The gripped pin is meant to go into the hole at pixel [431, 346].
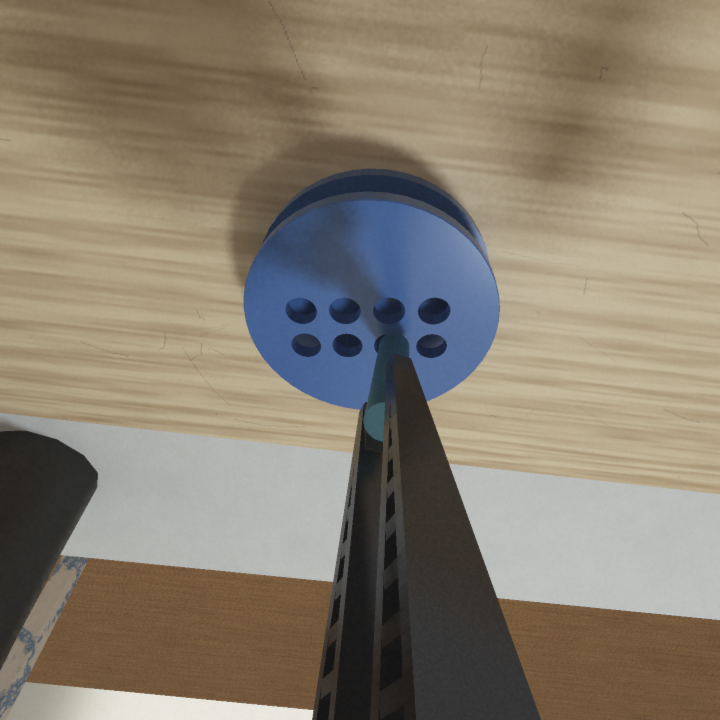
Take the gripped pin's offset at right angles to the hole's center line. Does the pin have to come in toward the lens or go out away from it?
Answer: out
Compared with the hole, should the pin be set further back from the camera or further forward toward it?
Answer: Further back
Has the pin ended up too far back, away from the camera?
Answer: No
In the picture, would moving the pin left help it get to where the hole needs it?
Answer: No
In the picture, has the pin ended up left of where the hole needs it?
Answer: Yes
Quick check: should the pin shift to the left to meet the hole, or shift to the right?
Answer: It should shift to the right.
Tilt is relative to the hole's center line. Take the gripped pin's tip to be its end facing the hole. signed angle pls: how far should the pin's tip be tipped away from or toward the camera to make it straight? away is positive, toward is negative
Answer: -20°
